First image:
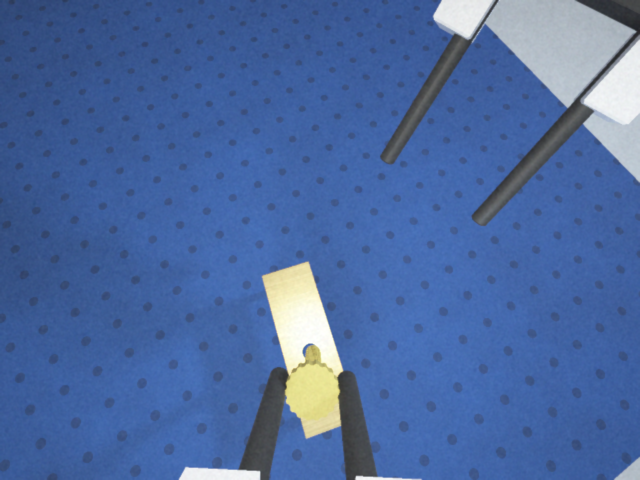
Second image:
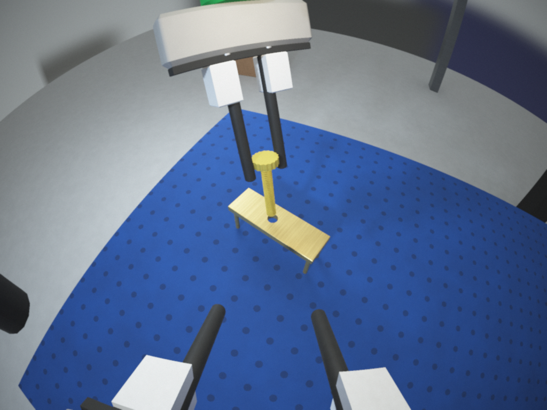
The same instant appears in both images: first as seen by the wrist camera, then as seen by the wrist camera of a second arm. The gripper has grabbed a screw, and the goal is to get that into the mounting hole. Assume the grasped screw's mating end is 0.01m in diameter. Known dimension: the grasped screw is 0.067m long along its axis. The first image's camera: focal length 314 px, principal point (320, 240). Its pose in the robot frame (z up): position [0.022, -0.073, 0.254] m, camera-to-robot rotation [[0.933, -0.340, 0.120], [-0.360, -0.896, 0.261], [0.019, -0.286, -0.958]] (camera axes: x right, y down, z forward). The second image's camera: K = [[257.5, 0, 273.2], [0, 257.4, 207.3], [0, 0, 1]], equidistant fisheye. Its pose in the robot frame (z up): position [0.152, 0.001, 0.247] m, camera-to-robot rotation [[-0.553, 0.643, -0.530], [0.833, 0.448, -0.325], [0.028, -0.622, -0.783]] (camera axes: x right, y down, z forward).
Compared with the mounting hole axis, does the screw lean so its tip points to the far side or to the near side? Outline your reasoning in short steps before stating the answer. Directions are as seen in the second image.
Tip at (271, 213)
50 mm back along its center line: (266, 173)
If it were straight, that would be at (272, 178)
The difference has a component of 6.2 px to the far side
At about 0.79 px/mm, that's 6.2 / 0.79 = 7.8 mm
Its rear end leans asin(7.8 / 50) = 9° that way, so its tip points to the near side
Answer: near side

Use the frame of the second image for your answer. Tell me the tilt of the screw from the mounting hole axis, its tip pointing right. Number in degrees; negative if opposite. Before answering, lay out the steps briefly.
Tip at (271, 213)
50 mm back along its center line: (266, 173)
If it were straight, that would be at (272, 178)
The difference has a component of 6.4 px left
At about 1.13 px/mm, that's 6.4 / 1.13 = 5.7 mm
Its rear end leans asin(5.7 / 50) = 7° that way, so its tip points right
Answer: 7
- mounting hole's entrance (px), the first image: (310, 351)
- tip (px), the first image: (313, 352)
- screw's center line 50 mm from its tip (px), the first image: (312, 379)
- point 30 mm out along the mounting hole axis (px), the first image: (309, 354)
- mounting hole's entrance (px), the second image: (272, 218)
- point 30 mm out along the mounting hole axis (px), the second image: (273, 200)
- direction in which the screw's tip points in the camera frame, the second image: [0.08, 0.74, 0.67]
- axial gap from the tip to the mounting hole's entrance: 10.2 mm
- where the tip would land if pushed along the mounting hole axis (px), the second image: (271, 219)
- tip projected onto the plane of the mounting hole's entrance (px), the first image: (313, 351)
